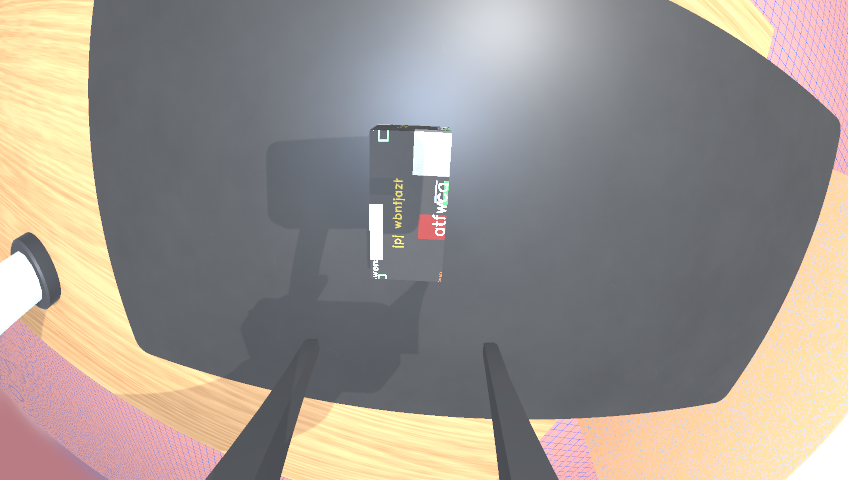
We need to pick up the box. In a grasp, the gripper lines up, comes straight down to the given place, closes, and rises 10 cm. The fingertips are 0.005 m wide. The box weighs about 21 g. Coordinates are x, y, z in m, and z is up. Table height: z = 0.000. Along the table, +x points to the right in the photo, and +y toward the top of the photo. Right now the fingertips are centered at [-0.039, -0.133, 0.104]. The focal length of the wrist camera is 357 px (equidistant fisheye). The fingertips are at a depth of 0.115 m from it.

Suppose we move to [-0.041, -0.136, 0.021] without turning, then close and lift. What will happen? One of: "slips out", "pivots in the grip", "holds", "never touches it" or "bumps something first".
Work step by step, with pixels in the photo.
Open fingertips: [357, 248] and [460, 249]
Their height above the table: 0.021 m
Way in: clear.
The fingers overlap it by 0.007 m from their tips.
Width at the pads: 0.038 m
Once gripped, the pads press on it head-on.
Weight: about 21 g
Center of mass: [409, 202], 0.024 m horizontally from the middle of where it's gripped
The pads can hold that.
Answer: holds

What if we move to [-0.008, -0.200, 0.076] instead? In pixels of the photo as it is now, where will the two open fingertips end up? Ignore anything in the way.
[415, 409] and [523, 406]

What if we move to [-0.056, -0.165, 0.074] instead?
[311, 351] and [430, 356]
